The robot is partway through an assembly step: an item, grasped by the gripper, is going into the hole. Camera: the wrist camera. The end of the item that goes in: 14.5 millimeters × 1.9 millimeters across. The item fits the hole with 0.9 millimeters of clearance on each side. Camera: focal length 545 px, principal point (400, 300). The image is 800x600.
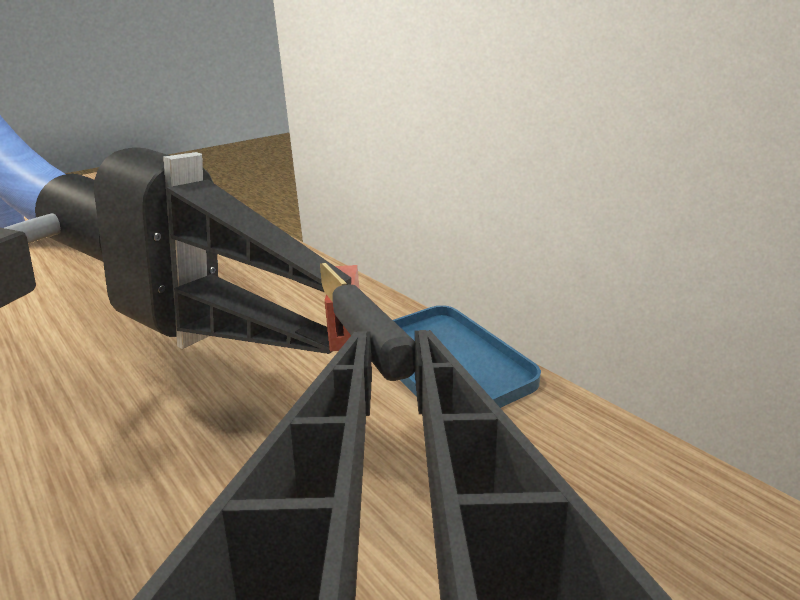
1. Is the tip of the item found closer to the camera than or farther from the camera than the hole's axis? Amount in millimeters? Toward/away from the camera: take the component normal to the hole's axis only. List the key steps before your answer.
Tip at (321, 274), hole at (338, 322)
Gap along the axis ≈ 0.5 mm
Pushed straight in, it lands at (321, 273)
Its miss has a component of 42.0 px closer to the camera
Scale that way ≈ 1.85 px/mm
Offset = 42.0 / 1.85 = 22.7 mm
Answer: Closer, 22.7 mm
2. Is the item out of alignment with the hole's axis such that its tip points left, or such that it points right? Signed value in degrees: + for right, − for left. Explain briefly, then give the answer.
Tip at (321, 274)
50 mm back along its center line: (347, 302)
If it were straight, that would be at (307, 311)
The difference has a component of 36.0 px right
At about 2.46 px/mm, that's 36.0 / 2.46 = 14.6 mm
Its tail end leans asin(14.6 / 50) = 17° that way, so its tip points left
Answer: -17
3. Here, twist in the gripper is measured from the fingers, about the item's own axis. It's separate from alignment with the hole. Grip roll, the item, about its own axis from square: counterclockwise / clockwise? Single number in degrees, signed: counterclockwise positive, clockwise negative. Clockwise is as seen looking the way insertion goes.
2
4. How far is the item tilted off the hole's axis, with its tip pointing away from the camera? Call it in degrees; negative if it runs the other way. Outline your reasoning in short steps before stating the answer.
Tip at (321, 274)
50 mm back along its center line: (347, 302)
If it were straight, that would be at (307, 311)
The difference has a component of 16.5 px closer to the camera
At about 2.26 px/mm, that's 16.5 / 2.26 = 7.3 mm
Its tail end leans asin(7.3 / 50) = 8° that way, so its tip points farther from the camera
Answer: 8
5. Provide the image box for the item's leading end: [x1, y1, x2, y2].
[319, 263, 323, 284]
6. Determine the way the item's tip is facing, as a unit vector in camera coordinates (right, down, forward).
[-0.34, -0.28, 0.90]
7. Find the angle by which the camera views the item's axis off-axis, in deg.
18 degrees
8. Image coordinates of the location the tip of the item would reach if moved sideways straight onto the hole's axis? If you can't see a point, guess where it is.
(338, 322)
